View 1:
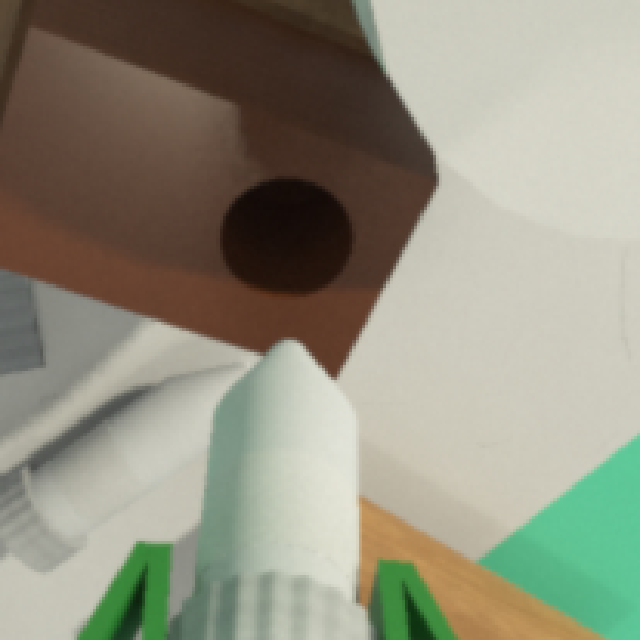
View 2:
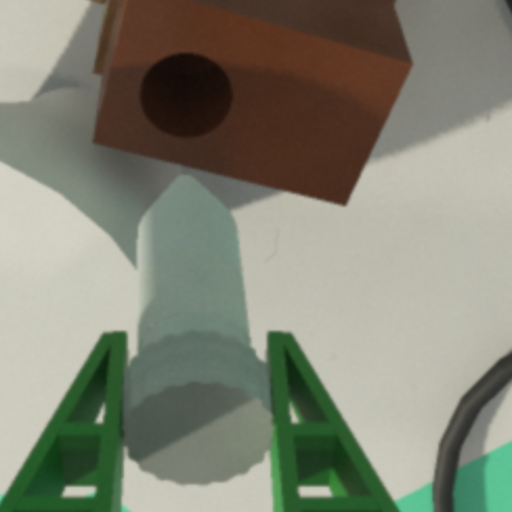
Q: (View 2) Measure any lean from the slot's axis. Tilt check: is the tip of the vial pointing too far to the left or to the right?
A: left
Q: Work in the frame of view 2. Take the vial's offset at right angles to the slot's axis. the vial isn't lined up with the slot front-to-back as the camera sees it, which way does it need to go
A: forward, toward the camera
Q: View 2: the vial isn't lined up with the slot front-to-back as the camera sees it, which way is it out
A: back, away from the camera
